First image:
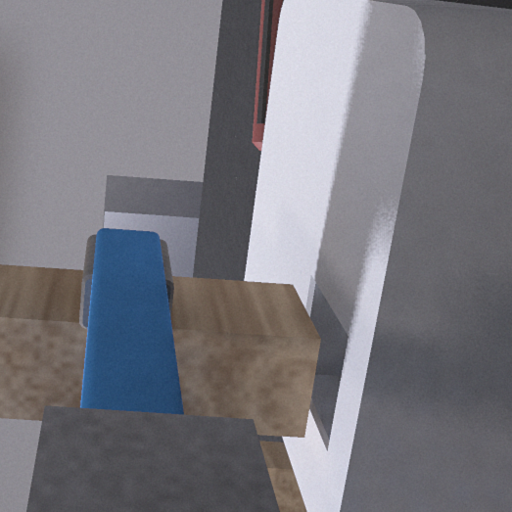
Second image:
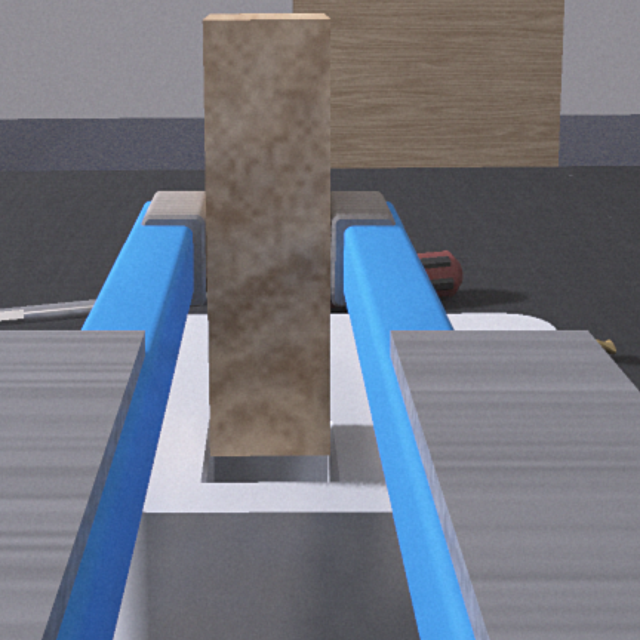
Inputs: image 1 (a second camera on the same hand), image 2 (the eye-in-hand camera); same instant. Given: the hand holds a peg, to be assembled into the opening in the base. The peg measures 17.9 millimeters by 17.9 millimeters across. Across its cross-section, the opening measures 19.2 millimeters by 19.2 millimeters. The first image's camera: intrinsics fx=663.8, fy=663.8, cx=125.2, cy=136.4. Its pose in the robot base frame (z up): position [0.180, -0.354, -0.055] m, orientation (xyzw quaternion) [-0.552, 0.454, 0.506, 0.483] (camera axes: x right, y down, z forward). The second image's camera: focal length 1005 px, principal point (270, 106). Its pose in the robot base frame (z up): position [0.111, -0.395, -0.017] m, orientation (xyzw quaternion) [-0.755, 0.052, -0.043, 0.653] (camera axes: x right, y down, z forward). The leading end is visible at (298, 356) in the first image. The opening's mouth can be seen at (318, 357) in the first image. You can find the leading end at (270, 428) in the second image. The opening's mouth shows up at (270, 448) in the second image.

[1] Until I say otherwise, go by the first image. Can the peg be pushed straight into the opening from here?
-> Yes. It's lined up and straight, so slide it straight in.
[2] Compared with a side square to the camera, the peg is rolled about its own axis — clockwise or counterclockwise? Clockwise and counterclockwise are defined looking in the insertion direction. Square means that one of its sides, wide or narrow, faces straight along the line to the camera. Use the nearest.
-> clockwise
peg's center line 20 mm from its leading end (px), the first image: (181, 348)
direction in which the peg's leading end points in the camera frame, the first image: [1.00, 0.07, 0.01]
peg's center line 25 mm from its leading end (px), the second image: (268, 275)
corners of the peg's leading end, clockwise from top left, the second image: (216, 404), (324, 403), (330, 455), (210, 456)
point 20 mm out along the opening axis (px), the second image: (269, 328)
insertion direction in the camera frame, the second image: [0.00, 0.99, 0.14]
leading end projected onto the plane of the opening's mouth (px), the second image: (270, 449)
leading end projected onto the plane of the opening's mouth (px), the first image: (319, 358)
